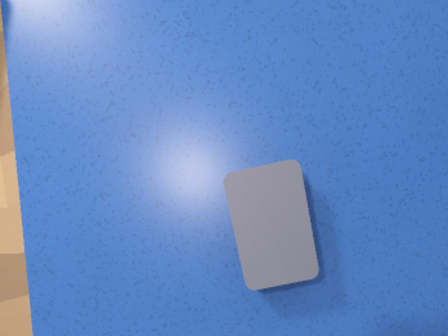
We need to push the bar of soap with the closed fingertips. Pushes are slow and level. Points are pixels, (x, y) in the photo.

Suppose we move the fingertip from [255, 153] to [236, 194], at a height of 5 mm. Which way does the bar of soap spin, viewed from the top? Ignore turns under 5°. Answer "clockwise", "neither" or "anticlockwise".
anticlockwise
